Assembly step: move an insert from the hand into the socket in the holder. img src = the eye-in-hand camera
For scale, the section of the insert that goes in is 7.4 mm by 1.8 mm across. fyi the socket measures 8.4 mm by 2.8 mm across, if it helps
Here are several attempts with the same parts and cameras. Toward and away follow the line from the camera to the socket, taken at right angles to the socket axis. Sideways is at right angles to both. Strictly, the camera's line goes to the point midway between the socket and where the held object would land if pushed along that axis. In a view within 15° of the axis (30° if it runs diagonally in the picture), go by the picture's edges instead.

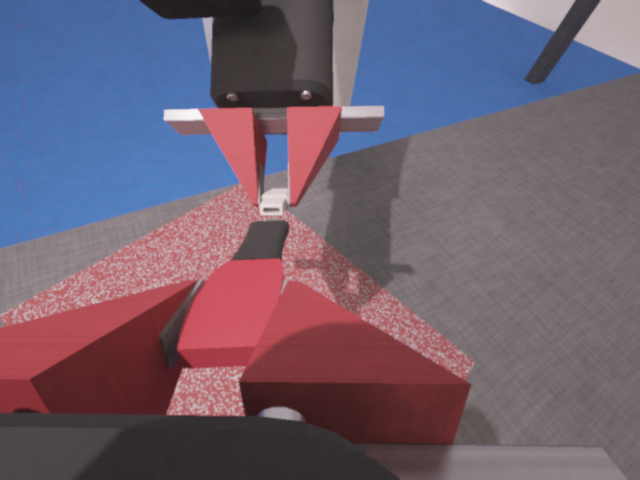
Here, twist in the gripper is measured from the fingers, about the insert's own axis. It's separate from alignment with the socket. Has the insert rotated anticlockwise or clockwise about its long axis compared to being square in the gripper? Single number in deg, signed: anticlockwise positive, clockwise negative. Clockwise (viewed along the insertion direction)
2.3
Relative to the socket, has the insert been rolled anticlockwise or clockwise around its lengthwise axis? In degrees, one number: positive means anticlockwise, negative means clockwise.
1.5
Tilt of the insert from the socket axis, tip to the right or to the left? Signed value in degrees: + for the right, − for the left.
-1.5
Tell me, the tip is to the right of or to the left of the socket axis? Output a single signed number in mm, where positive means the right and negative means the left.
2.4

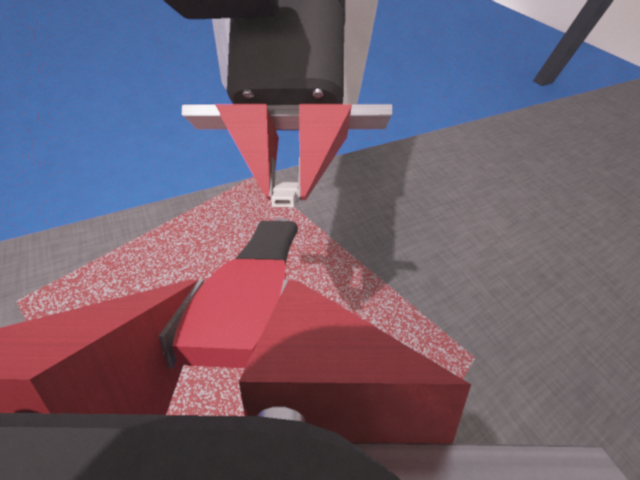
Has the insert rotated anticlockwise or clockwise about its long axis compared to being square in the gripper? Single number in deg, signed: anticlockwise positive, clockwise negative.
0.0
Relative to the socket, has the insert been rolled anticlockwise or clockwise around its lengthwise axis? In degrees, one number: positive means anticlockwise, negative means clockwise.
0.0
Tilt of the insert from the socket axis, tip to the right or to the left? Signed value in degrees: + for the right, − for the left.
1.2
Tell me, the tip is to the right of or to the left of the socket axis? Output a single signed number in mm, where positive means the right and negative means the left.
3.2

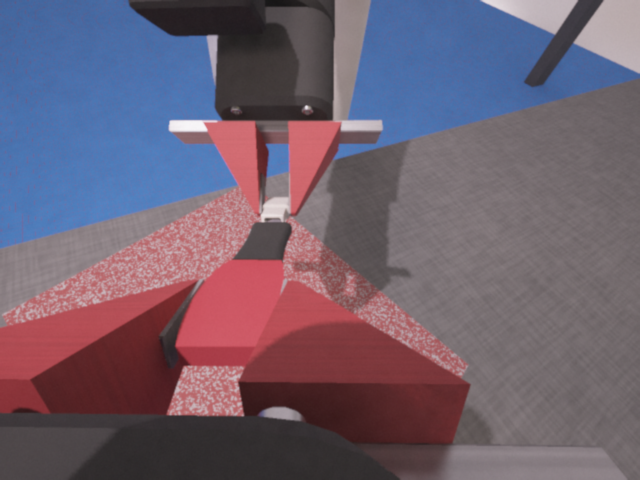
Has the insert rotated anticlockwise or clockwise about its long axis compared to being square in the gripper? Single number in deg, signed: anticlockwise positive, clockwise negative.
0.0
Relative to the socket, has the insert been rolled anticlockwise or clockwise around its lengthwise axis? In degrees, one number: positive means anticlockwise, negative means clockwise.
0.0
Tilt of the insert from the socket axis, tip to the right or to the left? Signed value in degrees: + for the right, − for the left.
0.0
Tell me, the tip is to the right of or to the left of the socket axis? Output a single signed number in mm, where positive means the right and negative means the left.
1.5

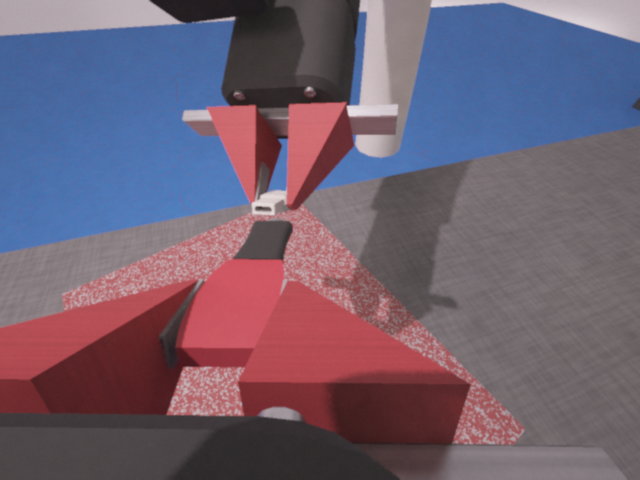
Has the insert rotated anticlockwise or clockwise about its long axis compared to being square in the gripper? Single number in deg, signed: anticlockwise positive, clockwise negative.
0.0
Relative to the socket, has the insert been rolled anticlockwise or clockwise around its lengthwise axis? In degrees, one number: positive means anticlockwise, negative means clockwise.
-0.8
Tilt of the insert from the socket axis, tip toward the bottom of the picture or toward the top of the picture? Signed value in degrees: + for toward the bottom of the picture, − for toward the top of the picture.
-11.4
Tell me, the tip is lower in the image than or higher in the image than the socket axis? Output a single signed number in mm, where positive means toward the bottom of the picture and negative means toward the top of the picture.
6.6

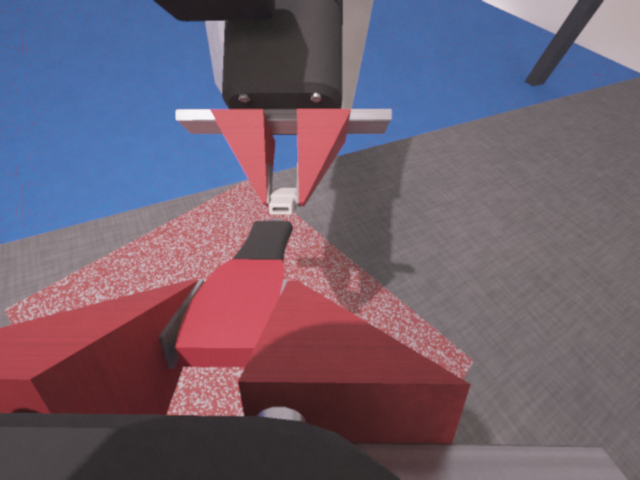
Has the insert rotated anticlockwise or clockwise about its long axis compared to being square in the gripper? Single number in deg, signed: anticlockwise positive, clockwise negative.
0.0
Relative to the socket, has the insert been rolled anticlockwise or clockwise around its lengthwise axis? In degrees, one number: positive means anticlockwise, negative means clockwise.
0.0
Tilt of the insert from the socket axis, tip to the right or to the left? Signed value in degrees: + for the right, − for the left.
0.0
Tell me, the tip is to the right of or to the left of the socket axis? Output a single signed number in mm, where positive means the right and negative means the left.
0.0
